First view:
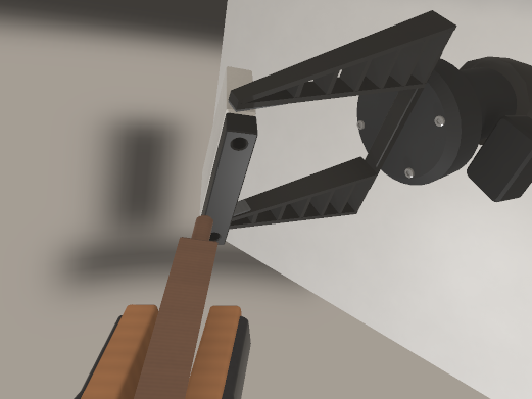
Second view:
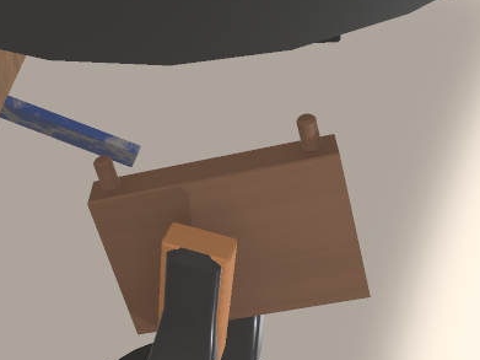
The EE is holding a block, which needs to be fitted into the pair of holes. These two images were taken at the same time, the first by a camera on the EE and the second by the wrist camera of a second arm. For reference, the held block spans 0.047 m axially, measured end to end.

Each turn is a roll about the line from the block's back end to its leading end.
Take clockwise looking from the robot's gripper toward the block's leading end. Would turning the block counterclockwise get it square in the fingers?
yes
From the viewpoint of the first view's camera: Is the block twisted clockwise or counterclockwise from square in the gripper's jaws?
clockwise
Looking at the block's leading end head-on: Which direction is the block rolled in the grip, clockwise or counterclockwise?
counterclockwise
